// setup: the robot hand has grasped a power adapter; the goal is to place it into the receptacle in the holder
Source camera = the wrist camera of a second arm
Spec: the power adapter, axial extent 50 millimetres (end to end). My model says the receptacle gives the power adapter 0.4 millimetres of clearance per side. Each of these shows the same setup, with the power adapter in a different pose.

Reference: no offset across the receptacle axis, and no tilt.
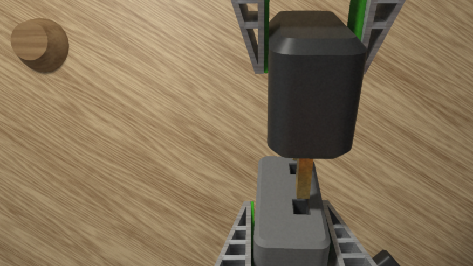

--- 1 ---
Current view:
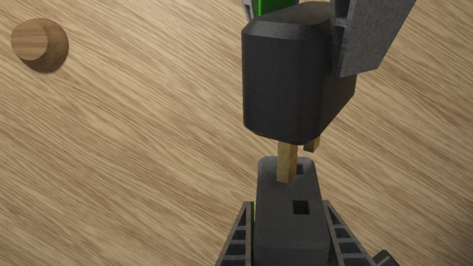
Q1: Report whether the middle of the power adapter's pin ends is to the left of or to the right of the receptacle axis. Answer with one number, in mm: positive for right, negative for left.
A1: -0.3
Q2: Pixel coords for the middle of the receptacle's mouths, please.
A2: (298, 186)

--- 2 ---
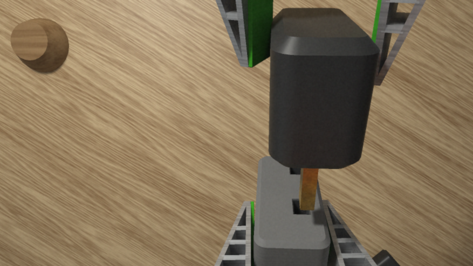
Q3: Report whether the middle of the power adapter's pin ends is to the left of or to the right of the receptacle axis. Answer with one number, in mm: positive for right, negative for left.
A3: 1.5
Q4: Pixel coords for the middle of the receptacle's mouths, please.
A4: (298, 186)

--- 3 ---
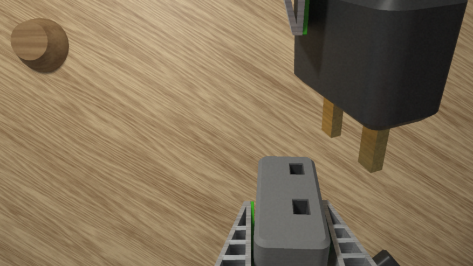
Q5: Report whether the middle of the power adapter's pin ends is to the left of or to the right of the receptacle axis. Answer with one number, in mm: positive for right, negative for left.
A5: 15.1
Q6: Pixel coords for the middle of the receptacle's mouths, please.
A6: (298, 186)

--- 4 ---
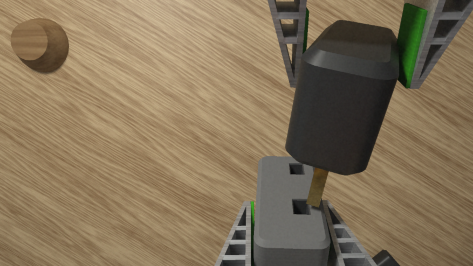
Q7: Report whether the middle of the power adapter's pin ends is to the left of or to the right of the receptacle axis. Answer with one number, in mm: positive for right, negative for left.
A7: 7.3
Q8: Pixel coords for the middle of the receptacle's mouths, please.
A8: (298, 186)

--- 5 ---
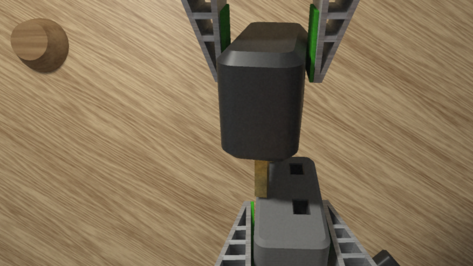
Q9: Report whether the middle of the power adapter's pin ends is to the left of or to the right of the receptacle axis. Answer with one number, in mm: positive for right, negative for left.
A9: -11.8
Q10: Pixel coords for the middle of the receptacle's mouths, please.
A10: (298, 186)
